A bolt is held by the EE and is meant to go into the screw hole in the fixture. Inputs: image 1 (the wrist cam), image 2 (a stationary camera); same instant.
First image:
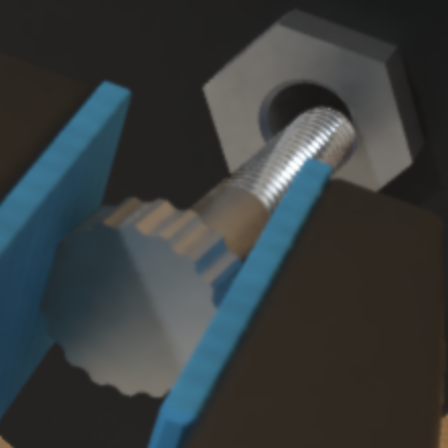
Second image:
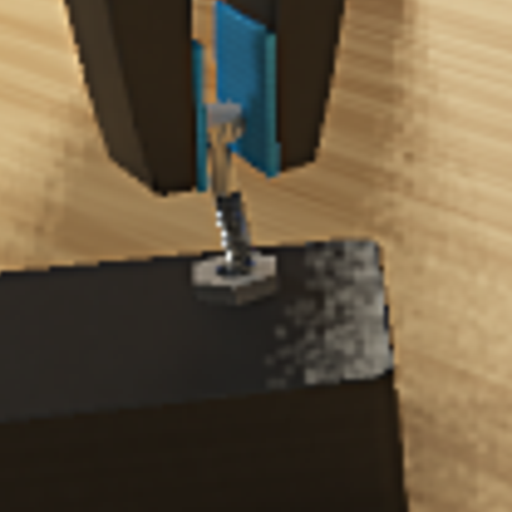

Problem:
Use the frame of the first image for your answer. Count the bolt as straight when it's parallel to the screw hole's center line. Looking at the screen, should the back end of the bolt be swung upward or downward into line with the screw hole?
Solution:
downward
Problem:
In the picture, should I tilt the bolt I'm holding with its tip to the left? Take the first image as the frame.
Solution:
Yes
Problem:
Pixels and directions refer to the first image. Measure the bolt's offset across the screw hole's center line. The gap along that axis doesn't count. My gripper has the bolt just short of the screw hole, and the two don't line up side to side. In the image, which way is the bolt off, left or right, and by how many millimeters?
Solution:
Right, 1.2 mm
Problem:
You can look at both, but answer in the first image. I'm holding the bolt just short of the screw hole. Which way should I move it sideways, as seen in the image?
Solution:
Left.
